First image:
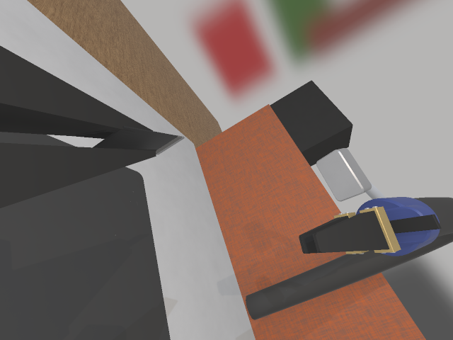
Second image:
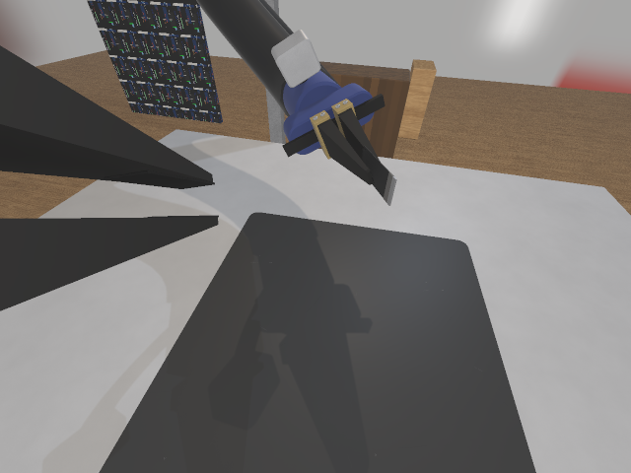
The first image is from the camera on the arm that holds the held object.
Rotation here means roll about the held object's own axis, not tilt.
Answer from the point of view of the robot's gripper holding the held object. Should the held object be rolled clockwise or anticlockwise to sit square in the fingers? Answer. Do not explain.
clockwise

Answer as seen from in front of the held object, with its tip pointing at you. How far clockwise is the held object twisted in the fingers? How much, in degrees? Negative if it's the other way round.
23
